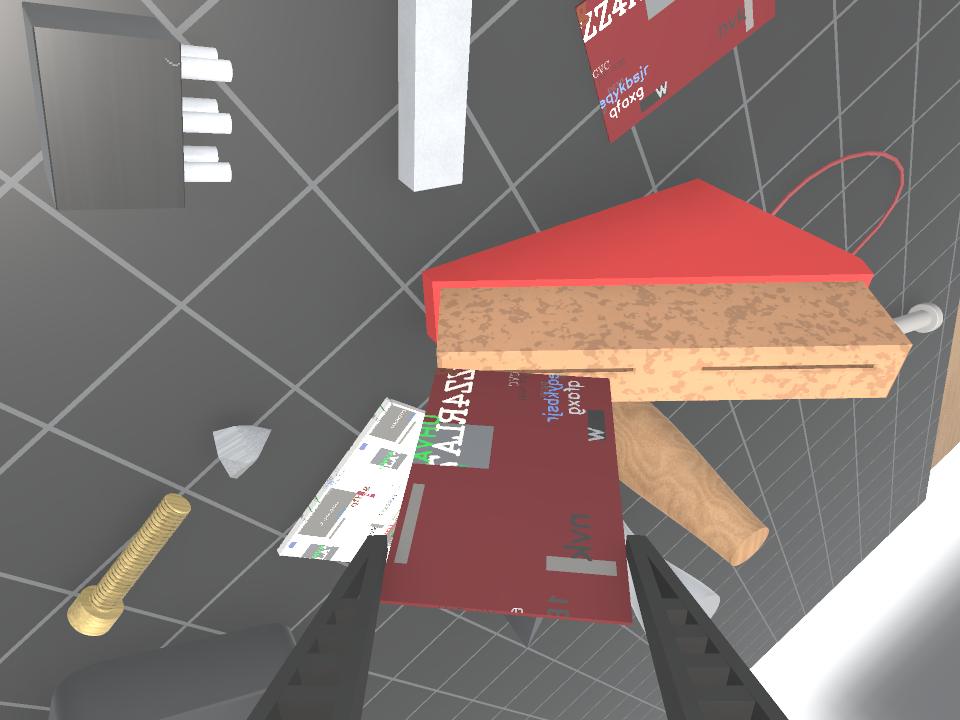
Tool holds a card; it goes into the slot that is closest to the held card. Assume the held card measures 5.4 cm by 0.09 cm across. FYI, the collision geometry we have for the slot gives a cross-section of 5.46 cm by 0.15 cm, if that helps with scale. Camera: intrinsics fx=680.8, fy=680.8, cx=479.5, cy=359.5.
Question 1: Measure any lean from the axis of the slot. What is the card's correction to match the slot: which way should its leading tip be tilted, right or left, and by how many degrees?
Left, 5 degrees
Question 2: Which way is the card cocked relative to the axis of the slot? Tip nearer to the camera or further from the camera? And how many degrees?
further, 6°
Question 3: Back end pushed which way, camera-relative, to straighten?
Away from the camera.
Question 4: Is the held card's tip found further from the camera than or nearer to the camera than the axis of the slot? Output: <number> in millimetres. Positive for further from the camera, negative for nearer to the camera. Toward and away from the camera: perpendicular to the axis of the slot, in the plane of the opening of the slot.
-3
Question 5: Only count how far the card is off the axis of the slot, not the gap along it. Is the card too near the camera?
Yes
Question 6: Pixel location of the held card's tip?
(522, 373)
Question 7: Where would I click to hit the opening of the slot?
(547, 372)
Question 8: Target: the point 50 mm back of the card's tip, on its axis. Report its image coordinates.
(512, 489)
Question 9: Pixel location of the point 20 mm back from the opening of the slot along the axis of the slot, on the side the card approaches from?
(553, 416)
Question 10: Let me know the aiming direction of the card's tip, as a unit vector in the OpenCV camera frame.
[0.10, -0.57, 0.82]
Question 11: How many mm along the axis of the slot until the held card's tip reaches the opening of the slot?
3 mm
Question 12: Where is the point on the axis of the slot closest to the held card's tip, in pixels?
(548, 378)
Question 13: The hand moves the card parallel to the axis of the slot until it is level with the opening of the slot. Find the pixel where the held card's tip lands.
(521, 367)
